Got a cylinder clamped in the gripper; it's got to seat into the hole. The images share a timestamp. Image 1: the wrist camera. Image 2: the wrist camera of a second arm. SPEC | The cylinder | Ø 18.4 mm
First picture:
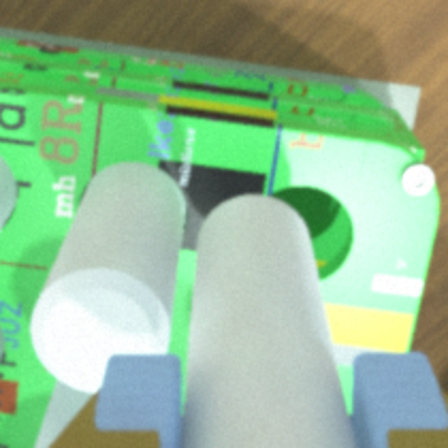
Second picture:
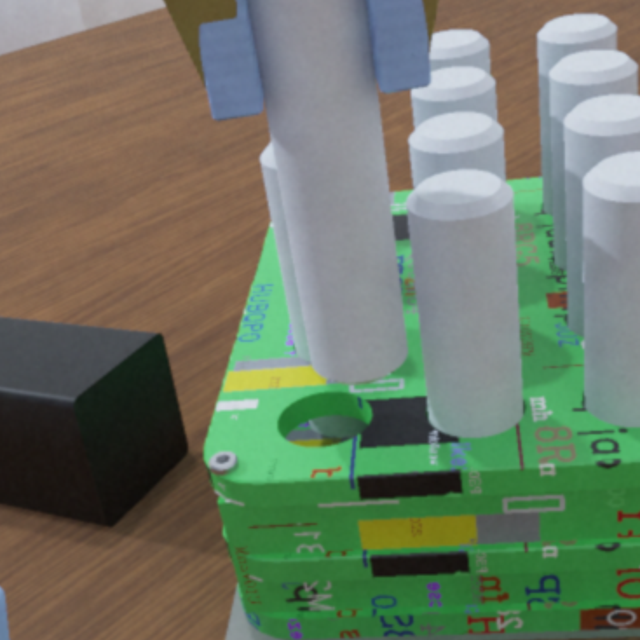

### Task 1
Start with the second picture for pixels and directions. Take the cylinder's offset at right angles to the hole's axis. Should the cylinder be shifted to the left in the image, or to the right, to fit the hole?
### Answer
It should be shifted to the left.
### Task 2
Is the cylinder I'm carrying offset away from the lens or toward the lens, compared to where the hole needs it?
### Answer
It's offset toward the lens.
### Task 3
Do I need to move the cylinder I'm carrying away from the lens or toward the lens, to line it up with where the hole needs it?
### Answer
I need to move it away from the lens.
